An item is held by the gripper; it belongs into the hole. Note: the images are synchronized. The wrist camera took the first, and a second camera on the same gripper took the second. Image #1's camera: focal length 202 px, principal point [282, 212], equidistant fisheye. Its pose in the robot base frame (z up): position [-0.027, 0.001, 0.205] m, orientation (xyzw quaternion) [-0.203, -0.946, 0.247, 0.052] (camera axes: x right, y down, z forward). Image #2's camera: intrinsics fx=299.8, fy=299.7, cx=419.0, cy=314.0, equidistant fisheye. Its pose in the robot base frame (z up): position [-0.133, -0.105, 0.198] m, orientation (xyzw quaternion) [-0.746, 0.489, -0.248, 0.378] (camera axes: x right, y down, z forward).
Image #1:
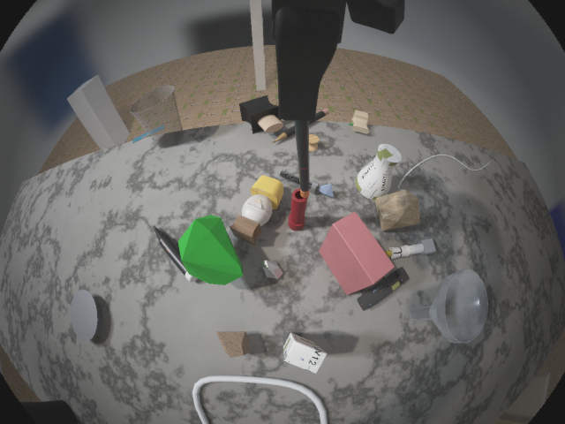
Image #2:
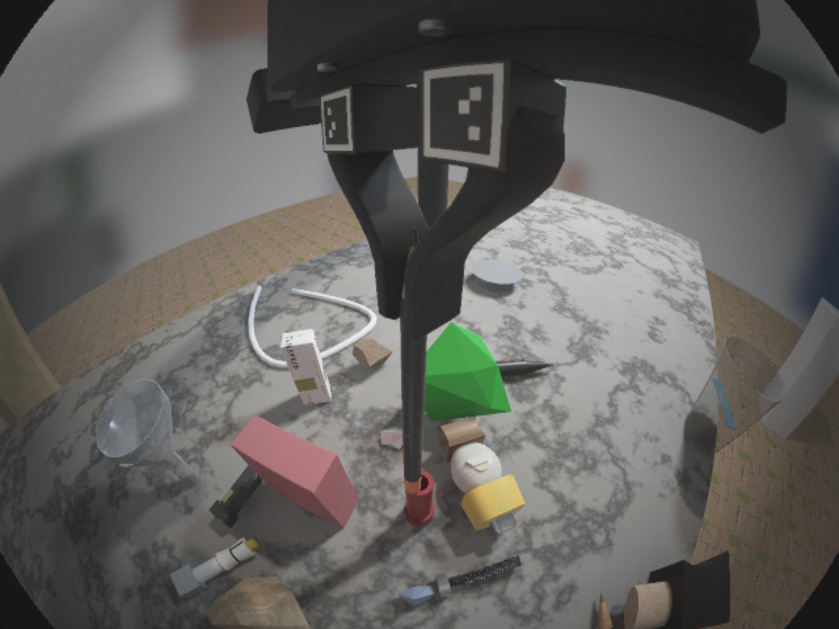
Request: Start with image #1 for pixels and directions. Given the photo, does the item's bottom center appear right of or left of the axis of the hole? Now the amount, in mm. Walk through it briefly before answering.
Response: Bottom at [305, 194], hole at [300, 195]
Gap along the axis ≈ 0.9 mm
Pushed straight in, it lands at [304, 194]
Its miss has a component of 4.8 px right
Scale that way ≈ 1.13 px/mm
Offset = 4.8 / 1.13 = 4.2 mm
Answer: 4.2 mm right

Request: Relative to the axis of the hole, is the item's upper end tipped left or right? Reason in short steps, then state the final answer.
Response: Bottom at [305, 194]
50 mm back along its center line: [303, 159]
If it were straight, that would be at [311, 153]
The difference has a component of 7.2 px left
At about 1.48 px/mm, that's 7.2 / 1.48 = 4.9 mm
Its upper end leans asin(4.9 / 50) = 6° that way, so its bottom points right
Answer: Left

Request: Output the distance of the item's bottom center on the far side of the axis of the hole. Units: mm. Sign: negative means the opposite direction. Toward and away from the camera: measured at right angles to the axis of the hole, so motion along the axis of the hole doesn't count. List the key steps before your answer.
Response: Image #1: bottom at [305, 194], hole at [300, 195]
Image #2: bottom at [412, 487], hole at [419, 482]
Let g be the gap along the axis, d the offset away from image #1's camera, and s the offset to the right in image #1
s ≈ 4.3 mm
In image #1 it looks 1.1 mm out along the axis: 0.56 g + 0.83 d - 0.02 s = 1.1
In image #2 it looks -2.5 mm out along the axis: 0.37 g - 0.79 d - 0.5 s = -2.5
Solving: g = 0.9 mm, d = 0.8 mm
Answer: +0.8

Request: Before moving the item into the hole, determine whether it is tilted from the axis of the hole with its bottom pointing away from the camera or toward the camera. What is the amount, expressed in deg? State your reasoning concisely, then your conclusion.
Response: If it were straight, the item would be seen about 35° from end-on
It's seen about 28° from end-on
Its upper end leans 35 - 28 = 7° toward the camera, so its bottom points away from the camera
Answer: 7 degrees away
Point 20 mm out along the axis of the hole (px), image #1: [301, 181]
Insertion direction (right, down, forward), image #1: [0.00, 0.49, 0.87]
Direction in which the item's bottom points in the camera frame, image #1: [0.12, 0.39, 0.91]
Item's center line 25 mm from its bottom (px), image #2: [412, 458]
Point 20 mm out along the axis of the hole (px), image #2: [419, 465]
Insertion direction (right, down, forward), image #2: [0.00, 0.81, 0.59]
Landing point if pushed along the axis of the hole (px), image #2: [412, 488]
